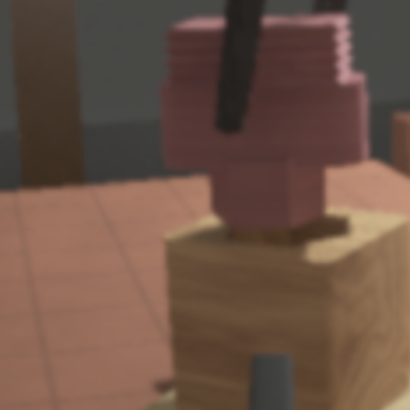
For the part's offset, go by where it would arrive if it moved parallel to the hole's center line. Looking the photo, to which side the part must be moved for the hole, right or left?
Right
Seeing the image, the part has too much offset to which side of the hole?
The left
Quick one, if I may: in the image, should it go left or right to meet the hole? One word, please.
right
